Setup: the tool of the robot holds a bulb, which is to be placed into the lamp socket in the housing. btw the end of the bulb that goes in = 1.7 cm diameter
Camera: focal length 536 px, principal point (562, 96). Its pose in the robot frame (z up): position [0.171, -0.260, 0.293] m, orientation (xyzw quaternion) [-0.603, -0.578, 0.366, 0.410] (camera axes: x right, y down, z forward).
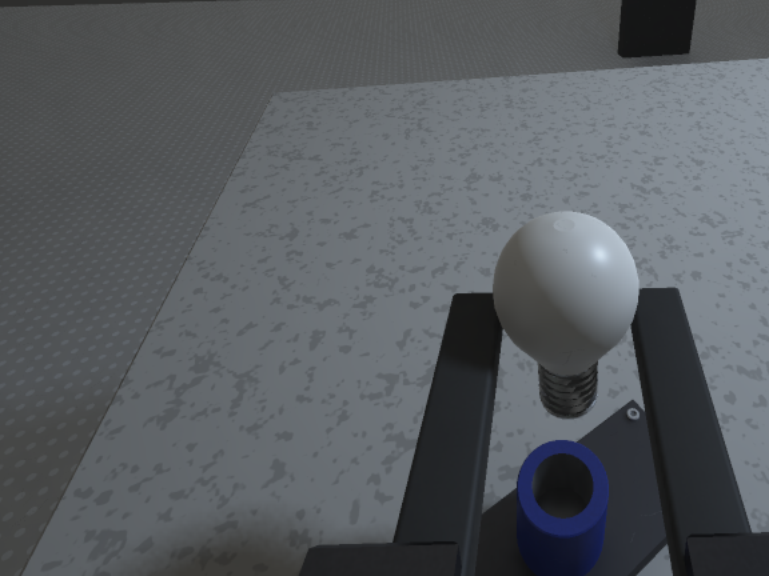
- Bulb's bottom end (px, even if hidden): (568, 394)
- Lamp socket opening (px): (562, 484)
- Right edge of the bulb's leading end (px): (595, 394)
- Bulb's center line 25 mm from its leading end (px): (566, 326)
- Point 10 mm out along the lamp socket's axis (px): (563, 462)
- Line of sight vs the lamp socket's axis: 31°
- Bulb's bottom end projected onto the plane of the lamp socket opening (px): (564, 464)

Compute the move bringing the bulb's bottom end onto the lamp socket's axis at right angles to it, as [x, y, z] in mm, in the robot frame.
[5.6, -1.0, 0.0]

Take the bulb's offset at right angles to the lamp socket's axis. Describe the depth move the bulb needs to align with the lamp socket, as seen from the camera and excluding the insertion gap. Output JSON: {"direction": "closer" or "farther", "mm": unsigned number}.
{"direction": "closer", "mm": 6}

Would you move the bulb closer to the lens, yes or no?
Yes

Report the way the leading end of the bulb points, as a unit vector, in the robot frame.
[0.03, 0.05, -1.00]

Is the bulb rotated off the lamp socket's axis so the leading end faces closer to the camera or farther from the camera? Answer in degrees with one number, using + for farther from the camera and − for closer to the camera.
-1

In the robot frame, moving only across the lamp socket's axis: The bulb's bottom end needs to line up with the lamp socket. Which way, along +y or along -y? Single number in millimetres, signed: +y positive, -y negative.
-1

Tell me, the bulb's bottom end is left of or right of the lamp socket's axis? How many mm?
0 mm

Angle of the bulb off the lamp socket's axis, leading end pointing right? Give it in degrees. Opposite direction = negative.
3
